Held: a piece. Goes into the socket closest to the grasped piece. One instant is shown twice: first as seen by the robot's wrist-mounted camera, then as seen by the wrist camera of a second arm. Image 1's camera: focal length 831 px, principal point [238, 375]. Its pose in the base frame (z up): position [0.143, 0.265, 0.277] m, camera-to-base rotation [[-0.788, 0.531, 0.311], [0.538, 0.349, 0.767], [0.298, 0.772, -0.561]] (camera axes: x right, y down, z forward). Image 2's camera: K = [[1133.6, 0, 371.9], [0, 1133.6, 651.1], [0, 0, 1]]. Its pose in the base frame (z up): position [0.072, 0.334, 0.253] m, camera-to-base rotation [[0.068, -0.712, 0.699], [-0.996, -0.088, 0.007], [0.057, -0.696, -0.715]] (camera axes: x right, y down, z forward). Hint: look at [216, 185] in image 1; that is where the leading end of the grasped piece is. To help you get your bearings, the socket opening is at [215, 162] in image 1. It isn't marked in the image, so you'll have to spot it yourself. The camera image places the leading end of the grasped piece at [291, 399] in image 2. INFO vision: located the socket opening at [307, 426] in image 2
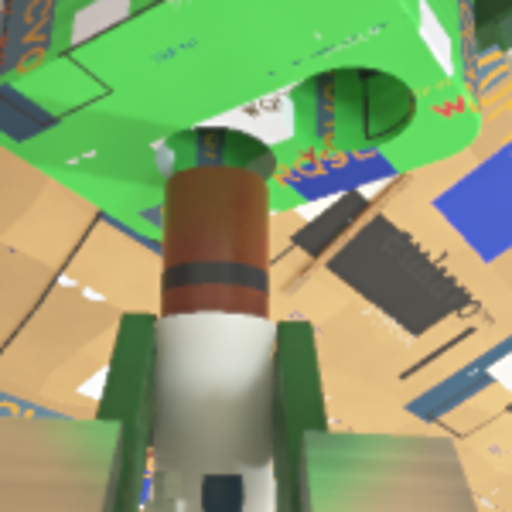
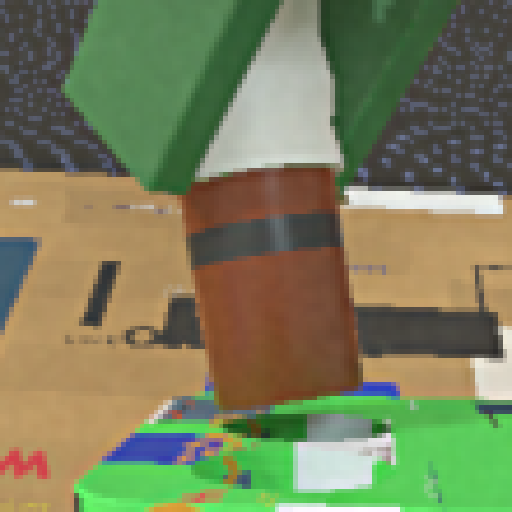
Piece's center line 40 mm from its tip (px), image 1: [212, 468]
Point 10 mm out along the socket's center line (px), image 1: [212, 225]
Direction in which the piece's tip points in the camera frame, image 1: [0.01, -0.99, 0.15]
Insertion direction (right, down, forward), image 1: [0.03, -0.94, 0.33]
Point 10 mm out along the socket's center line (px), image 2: [307, 322]
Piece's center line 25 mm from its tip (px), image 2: [247, 130]
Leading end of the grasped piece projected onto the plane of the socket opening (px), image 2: [291, 424]
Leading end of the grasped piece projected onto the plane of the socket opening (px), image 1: [217, 170]

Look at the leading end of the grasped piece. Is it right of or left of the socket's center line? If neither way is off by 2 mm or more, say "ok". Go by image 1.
ok

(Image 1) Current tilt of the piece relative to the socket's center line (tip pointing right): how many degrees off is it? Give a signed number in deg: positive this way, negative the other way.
-2.0

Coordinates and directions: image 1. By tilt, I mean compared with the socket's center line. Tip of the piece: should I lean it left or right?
Right.

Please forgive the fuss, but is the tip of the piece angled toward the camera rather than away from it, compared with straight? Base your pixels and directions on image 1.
Yes

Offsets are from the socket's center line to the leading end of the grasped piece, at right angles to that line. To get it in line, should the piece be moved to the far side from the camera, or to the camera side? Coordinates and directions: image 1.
To the camera side, 1.9 mm.

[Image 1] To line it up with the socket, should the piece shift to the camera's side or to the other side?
the camera's side
